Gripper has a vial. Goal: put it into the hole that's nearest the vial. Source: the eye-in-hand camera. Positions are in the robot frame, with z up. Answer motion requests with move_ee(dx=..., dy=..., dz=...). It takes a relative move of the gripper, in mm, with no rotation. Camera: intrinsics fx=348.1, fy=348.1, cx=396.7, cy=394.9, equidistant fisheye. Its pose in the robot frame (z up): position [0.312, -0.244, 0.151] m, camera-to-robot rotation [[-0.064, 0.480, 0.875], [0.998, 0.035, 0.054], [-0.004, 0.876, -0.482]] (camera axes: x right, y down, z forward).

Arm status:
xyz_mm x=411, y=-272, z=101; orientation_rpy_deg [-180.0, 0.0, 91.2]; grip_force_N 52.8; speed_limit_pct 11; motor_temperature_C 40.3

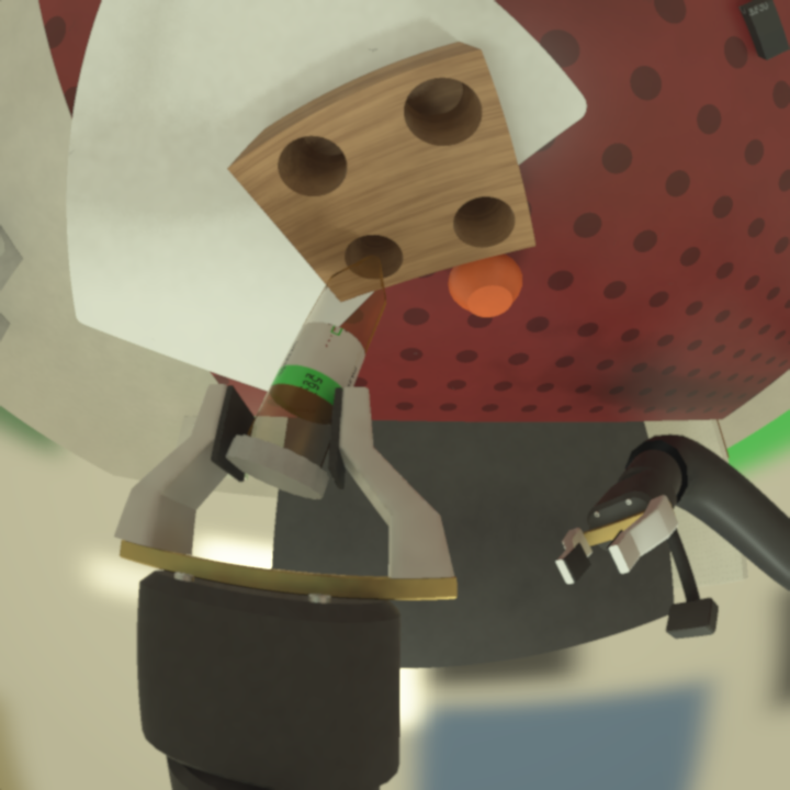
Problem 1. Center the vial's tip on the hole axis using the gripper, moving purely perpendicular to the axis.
move_ee(dx=0, dy=0, dz=0)
